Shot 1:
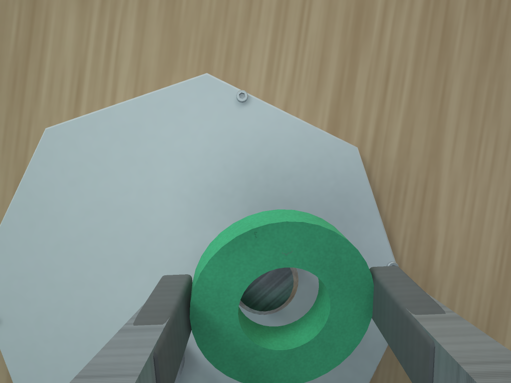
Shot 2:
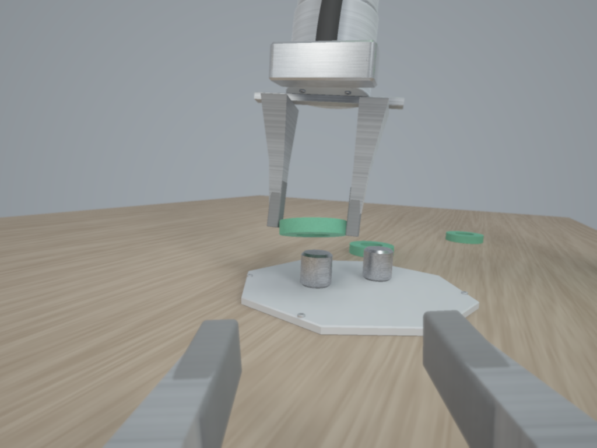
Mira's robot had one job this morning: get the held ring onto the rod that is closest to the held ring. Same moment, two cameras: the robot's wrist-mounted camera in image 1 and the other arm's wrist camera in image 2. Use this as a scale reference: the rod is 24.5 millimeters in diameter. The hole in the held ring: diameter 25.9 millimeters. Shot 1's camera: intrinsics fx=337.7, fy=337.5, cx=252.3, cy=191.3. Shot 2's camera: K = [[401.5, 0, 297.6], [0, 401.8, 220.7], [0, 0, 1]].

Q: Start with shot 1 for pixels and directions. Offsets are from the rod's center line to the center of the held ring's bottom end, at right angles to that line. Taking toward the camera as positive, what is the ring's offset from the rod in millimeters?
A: 0.8 mm
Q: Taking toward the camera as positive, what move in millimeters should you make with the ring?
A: -0.8 mm
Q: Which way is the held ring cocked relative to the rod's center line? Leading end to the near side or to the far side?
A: Near side
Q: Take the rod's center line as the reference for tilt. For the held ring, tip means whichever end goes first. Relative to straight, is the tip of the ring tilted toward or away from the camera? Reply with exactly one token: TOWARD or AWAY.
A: TOWARD
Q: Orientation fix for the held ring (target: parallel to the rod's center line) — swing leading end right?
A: Yes
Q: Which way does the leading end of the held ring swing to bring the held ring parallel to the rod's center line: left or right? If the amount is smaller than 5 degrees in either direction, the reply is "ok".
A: ok
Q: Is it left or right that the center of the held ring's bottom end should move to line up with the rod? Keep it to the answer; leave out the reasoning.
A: Left
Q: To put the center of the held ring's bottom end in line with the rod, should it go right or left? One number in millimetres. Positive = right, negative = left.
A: -3.7
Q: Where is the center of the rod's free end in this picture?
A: [264, 282]
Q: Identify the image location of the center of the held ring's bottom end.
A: [277, 289]
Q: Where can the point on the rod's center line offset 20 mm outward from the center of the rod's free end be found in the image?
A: [268, 303]
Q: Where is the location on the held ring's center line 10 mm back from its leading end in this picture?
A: [284, 308]
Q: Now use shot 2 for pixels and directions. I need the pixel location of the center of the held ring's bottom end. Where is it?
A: [313, 235]
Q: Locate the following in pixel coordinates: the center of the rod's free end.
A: [317, 252]
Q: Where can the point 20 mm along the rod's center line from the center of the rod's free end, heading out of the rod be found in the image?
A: [318, 226]
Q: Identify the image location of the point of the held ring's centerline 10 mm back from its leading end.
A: [313, 222]
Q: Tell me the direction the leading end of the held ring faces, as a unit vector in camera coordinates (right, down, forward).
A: [-0.01, 0.99, -0.11]
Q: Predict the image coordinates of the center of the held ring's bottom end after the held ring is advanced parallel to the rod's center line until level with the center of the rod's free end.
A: [312, 252]
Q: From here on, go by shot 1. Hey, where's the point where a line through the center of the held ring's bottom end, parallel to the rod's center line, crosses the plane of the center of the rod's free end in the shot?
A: [273, 277]
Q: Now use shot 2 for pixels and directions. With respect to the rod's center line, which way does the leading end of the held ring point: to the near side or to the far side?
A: Near side
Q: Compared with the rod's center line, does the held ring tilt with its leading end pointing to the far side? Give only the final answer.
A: No
